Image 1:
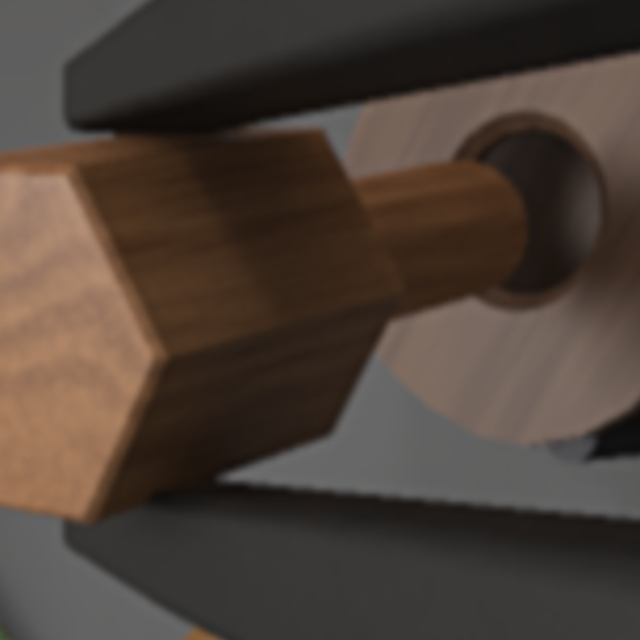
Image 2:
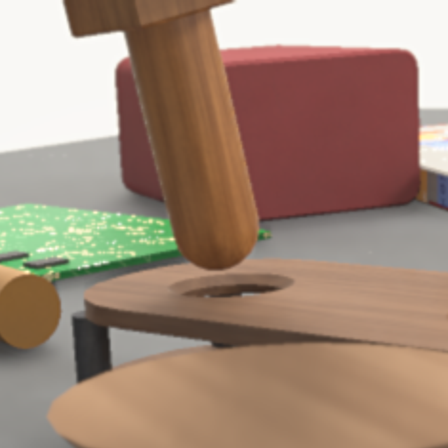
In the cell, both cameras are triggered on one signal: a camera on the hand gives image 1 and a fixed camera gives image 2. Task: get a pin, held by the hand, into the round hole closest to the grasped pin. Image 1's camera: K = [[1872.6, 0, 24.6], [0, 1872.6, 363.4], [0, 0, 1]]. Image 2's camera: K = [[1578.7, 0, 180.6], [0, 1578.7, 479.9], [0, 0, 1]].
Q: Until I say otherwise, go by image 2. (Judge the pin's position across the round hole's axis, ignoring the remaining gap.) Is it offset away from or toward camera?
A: Away
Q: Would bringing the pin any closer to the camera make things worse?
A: No
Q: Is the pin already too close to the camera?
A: No
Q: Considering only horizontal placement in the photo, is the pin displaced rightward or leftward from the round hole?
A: It's displaced leftward.
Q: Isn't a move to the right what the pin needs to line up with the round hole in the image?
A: Yes
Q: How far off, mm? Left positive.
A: 0.7 mm
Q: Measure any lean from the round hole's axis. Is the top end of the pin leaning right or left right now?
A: Left
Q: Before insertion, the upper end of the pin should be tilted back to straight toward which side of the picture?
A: Right
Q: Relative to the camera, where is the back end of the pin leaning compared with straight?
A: Toward the camera
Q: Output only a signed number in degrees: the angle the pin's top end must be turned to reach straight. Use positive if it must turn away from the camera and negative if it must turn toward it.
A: 4.8
